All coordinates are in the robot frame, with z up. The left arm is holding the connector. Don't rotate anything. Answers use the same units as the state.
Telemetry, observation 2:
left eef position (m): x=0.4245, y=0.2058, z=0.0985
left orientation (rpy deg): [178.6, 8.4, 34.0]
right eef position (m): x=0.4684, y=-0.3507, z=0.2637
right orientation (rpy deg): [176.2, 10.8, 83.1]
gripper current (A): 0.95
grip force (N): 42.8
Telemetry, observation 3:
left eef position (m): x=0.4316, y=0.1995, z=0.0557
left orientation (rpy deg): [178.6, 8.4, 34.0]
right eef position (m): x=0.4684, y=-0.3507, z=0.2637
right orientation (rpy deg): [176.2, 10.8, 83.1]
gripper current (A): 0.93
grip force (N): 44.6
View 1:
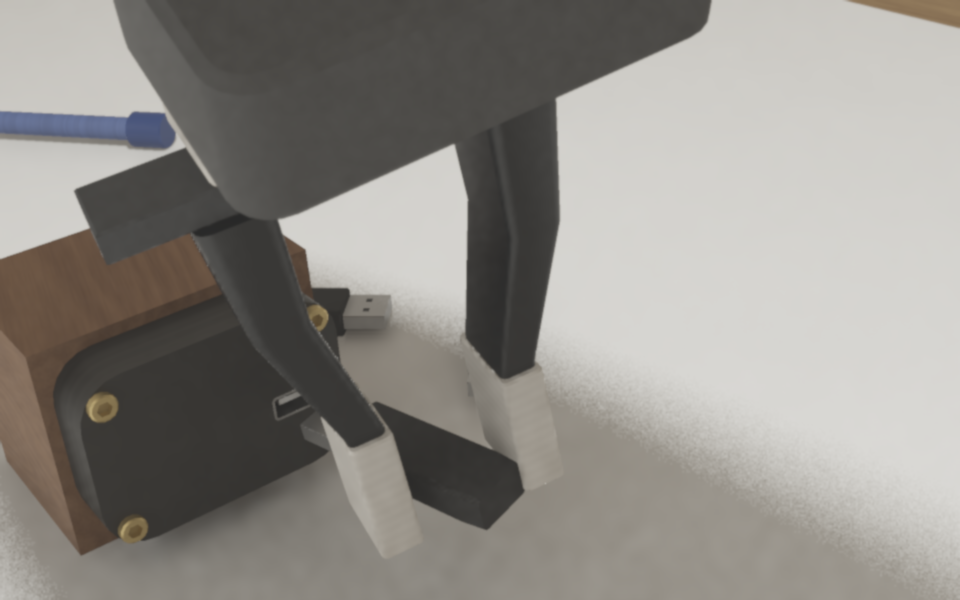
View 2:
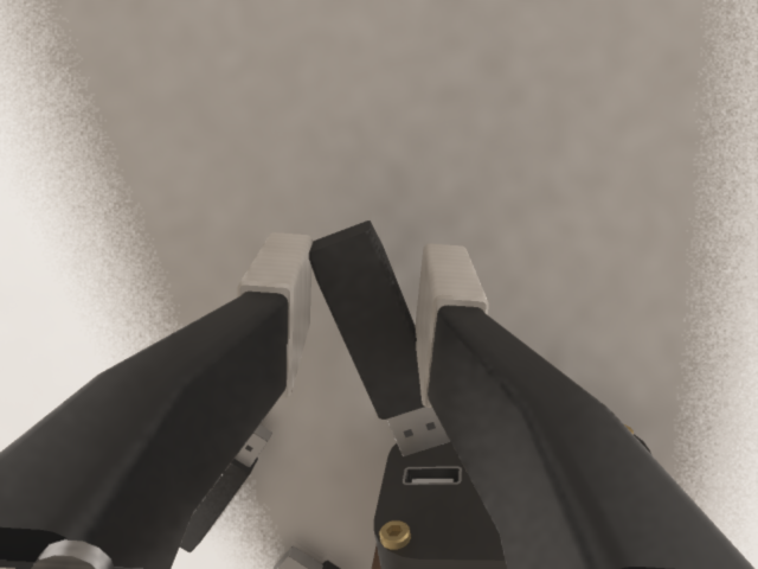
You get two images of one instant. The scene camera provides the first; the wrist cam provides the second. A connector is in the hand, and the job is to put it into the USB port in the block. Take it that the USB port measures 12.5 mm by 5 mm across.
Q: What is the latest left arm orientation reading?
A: [178.6, 8.4, 34.0]

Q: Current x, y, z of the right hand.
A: x=0.4684, y=-0.3507, z=0.2637
